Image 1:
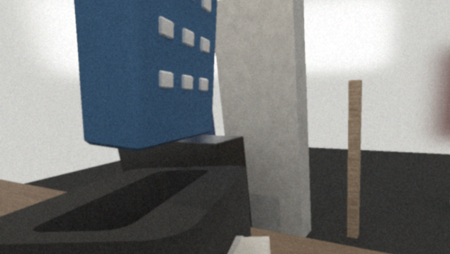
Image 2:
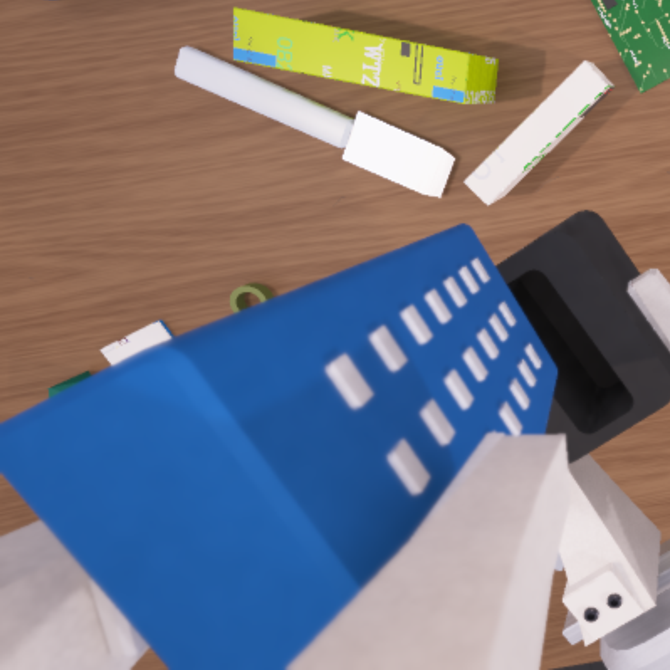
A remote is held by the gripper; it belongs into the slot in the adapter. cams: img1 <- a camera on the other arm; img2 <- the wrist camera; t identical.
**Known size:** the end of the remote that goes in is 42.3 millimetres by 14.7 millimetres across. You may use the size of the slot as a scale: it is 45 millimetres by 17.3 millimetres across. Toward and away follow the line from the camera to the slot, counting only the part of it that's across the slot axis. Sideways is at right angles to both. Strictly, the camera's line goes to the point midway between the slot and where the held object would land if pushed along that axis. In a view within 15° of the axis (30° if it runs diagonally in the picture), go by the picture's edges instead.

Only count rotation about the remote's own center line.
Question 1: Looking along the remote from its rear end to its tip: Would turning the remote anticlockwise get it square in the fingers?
no
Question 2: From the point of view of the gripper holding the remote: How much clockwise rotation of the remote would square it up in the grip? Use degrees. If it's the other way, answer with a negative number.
26
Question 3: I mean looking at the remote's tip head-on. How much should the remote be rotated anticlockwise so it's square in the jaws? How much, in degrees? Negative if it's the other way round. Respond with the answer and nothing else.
26
